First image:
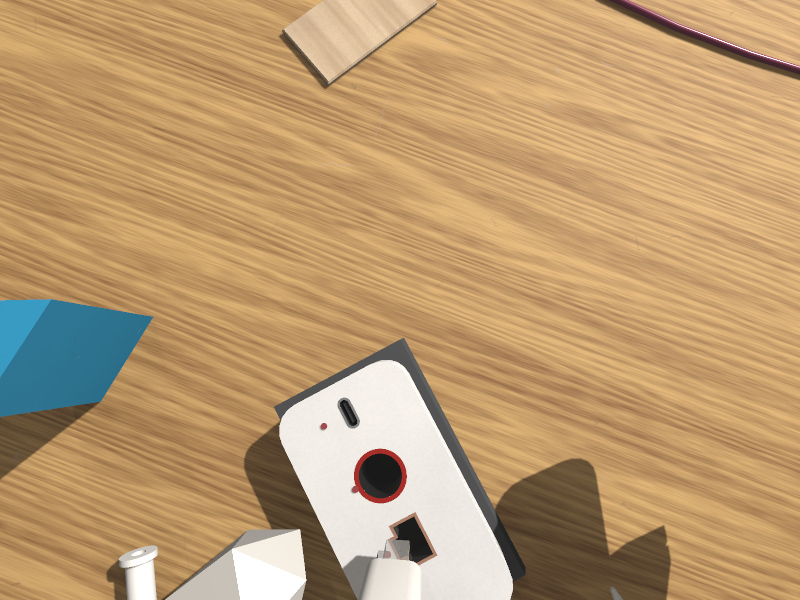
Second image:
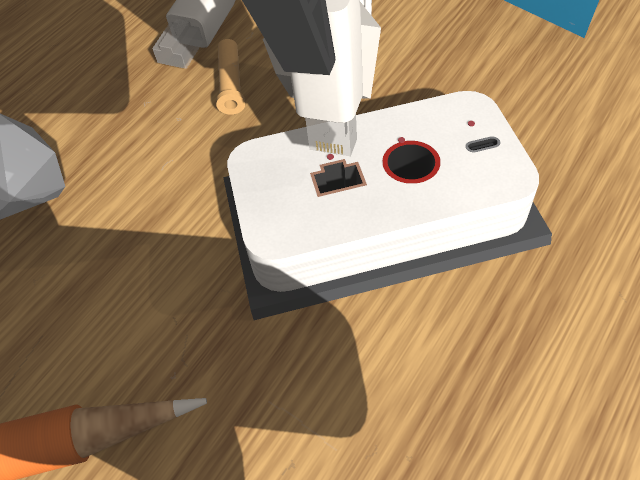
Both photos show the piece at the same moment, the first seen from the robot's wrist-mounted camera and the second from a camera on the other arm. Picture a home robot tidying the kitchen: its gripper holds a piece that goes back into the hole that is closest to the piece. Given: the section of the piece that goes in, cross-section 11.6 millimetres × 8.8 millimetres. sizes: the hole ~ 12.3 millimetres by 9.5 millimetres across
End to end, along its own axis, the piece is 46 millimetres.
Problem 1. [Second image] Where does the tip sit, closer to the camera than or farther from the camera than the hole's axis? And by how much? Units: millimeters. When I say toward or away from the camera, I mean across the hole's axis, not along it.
farther, 4.8 mm

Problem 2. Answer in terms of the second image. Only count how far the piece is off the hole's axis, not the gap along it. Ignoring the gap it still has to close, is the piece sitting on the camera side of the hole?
No

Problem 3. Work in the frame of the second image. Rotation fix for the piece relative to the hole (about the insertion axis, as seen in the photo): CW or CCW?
CCW

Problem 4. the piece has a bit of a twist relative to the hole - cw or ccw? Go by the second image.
cw
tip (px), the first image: [397, 560]
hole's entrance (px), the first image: [413, 540]
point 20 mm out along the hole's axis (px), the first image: [411, 574]
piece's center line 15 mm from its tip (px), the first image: [393, 589]
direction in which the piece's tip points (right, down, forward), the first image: [0.06, 0.08, 0.99]
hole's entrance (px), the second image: [338, 179]
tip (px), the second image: [333, 145]
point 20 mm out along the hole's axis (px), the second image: [334, 127]
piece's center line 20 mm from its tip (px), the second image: [328, 87]
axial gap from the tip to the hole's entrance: 8.7 mm
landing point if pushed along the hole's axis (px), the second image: [335, 166]
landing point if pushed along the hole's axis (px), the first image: [398, 546]
